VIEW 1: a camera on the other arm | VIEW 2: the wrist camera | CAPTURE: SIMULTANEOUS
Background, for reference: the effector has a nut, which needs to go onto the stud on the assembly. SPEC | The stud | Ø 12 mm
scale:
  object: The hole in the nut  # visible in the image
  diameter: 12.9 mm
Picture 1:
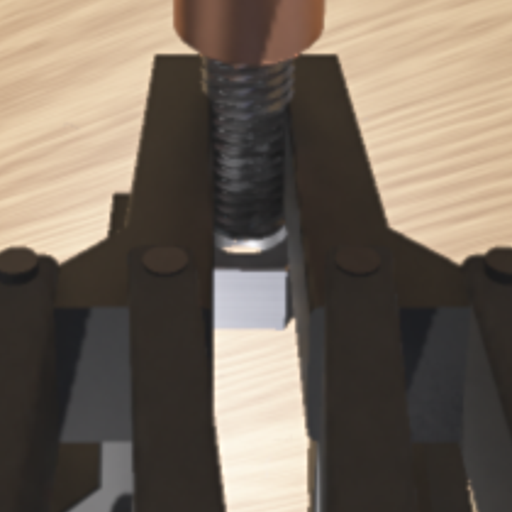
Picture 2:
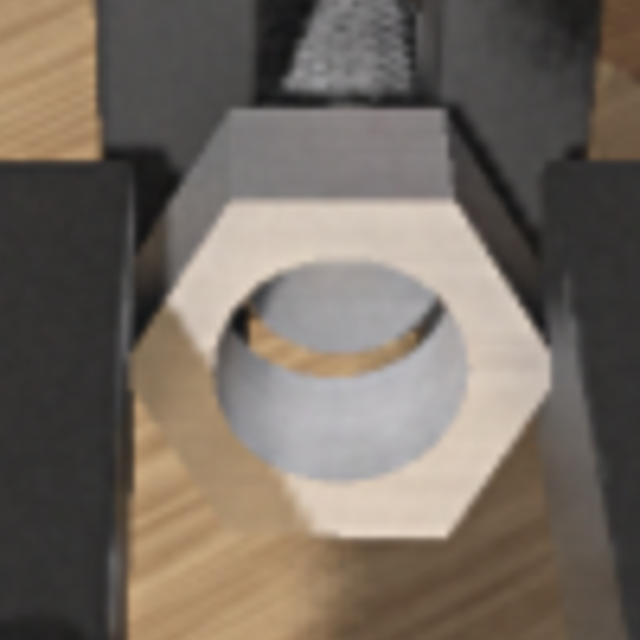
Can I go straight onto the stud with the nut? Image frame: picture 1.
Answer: Yes. It's lined up and straight, so slide it straight on.
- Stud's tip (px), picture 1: (246, 214)
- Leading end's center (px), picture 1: (243, 219)
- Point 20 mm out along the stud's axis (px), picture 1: (244, 326)
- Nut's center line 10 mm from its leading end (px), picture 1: (242, 276)
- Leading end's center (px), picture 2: (334, 270)
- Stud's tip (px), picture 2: (341, 263)
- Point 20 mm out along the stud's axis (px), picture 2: (354, 469)
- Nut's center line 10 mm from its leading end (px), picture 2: (340, 369)
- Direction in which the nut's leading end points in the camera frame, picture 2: [0.01, -0.33, 0.94]
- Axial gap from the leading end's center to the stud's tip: 0.9 mm
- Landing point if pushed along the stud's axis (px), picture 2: (334, 262)
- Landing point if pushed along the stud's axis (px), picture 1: (243, 214)

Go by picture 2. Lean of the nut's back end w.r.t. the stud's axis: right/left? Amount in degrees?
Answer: 0°
